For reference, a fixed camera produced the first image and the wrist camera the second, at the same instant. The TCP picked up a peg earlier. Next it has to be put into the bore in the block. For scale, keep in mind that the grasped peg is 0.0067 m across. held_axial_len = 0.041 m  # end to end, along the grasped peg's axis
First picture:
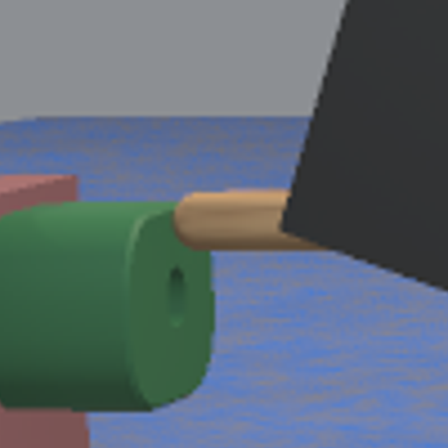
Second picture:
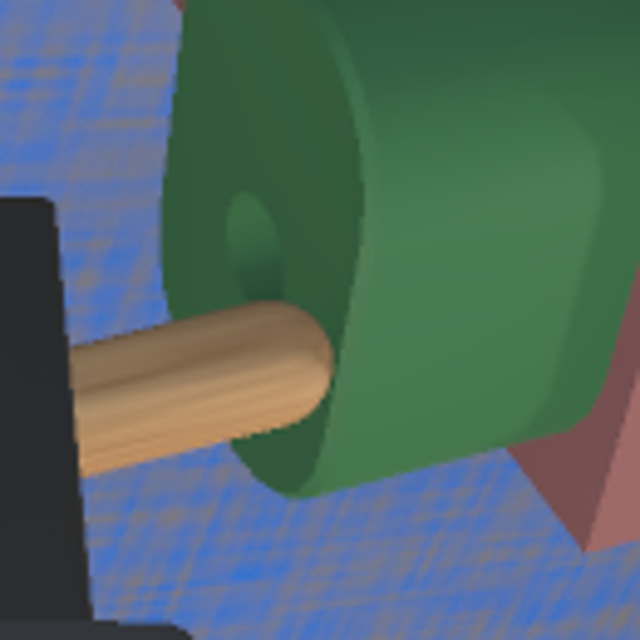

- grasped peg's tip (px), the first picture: (174, 221)
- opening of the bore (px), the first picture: (176, 297)
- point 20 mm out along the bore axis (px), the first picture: (346, 296)
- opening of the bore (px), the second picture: (255, 254)
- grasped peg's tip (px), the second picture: (324, 349)
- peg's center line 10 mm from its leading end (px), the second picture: (151, 393)
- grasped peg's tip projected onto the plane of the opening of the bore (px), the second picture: (327, 349)
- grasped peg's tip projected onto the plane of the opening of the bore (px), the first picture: (172, 221)

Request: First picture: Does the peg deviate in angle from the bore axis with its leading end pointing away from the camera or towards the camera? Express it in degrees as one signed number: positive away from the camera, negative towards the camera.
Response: 0

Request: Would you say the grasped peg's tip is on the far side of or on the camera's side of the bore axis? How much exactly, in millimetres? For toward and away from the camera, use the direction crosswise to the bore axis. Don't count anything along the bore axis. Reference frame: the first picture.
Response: 1.2 mm to the camera's side

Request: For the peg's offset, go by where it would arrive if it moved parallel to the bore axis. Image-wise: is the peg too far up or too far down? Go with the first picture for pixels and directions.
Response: Too far up

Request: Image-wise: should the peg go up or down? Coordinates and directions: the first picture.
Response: Down

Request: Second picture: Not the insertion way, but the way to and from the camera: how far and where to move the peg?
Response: 6.3 mm farther from the camera
